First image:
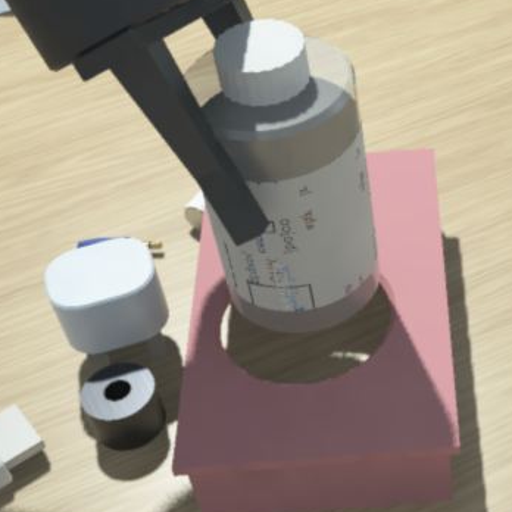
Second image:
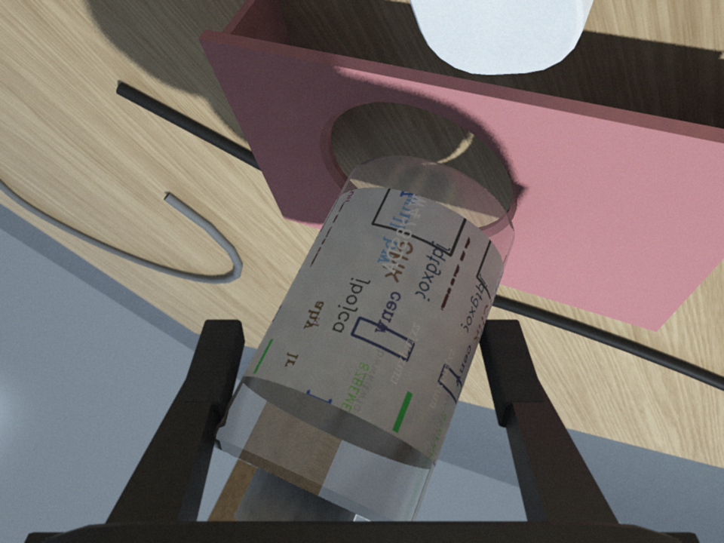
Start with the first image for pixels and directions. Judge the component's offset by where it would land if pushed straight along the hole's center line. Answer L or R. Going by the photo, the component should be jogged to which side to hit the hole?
L

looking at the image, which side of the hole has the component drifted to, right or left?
right

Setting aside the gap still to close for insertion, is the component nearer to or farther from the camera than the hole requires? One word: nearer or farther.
farther

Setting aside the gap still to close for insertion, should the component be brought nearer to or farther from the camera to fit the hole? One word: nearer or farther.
nearer
